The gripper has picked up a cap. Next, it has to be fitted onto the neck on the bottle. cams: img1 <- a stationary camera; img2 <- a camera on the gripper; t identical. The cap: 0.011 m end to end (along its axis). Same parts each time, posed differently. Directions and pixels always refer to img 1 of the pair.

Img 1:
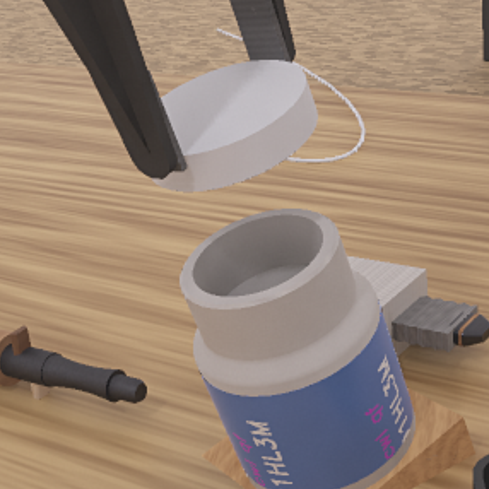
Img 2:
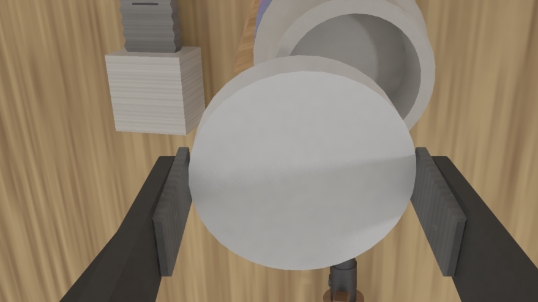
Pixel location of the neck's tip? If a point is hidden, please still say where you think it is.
[257, 254]

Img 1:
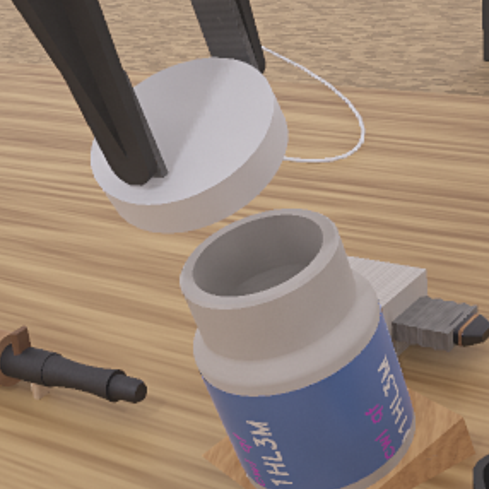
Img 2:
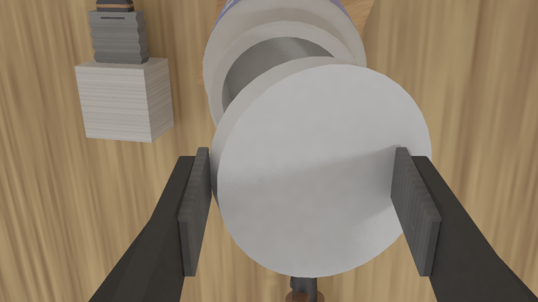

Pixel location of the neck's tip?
[257, 254]

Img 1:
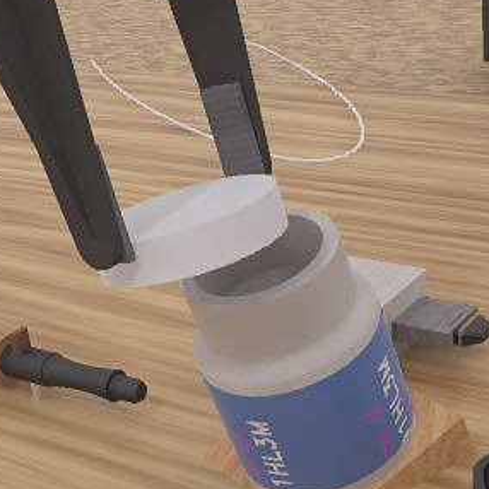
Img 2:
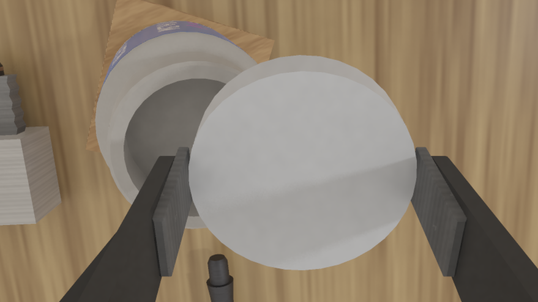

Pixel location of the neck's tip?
[257, 254]
